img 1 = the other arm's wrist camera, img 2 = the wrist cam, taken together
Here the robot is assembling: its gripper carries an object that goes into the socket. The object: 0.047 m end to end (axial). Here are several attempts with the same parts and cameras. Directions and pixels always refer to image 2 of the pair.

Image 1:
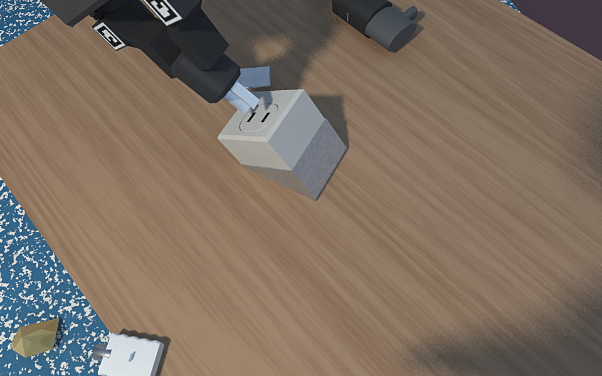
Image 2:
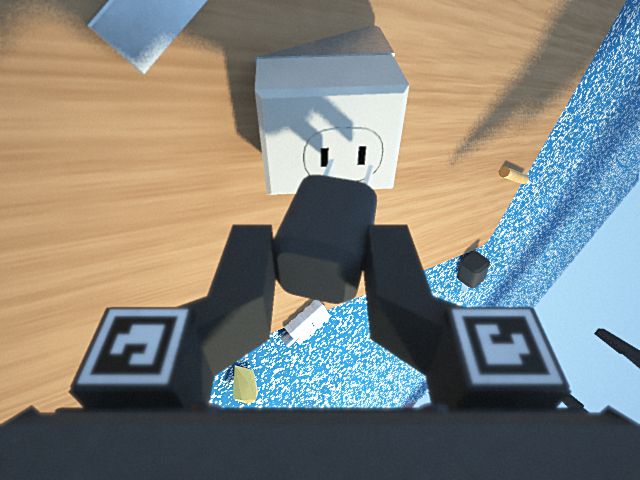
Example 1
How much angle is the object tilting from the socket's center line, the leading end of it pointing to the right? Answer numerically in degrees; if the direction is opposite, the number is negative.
20

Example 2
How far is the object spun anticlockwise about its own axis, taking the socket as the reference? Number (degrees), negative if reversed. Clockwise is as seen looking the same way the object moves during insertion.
0

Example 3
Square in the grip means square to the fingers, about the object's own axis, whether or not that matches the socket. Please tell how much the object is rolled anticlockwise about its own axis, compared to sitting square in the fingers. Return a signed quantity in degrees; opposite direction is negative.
0
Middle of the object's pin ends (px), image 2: (351, 169)
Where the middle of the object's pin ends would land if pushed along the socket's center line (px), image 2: (348, 156)

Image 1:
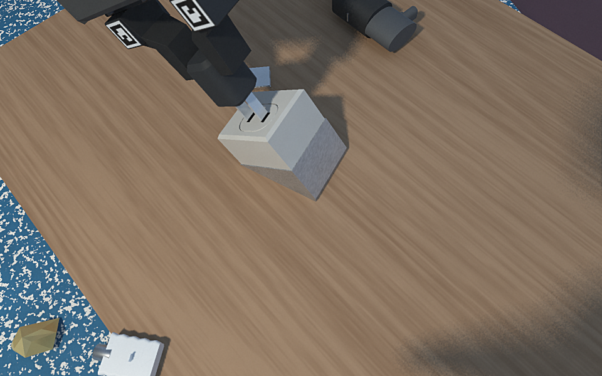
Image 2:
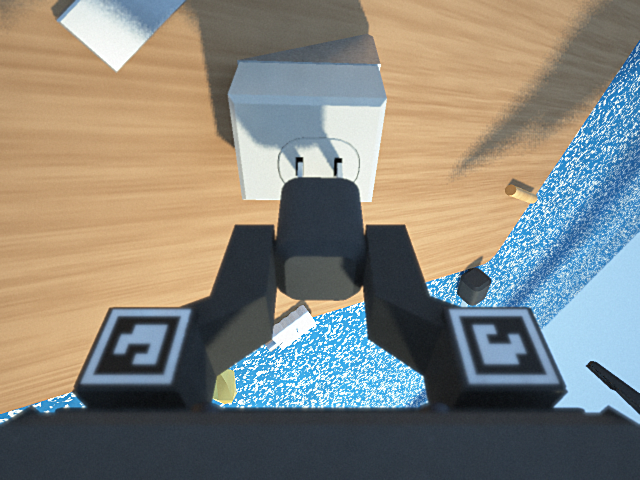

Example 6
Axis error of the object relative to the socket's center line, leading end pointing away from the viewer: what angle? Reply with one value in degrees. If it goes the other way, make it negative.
0

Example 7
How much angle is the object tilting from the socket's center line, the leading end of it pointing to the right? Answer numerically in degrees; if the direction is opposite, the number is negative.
0

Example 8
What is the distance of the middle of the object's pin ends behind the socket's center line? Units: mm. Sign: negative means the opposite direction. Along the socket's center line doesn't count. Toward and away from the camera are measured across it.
0.4

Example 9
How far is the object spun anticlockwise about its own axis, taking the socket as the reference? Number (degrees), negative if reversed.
0

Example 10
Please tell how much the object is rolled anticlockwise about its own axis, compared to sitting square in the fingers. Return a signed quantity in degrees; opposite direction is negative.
-2
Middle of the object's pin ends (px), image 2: (319, 170)
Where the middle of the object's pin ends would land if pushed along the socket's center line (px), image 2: (319, 168)
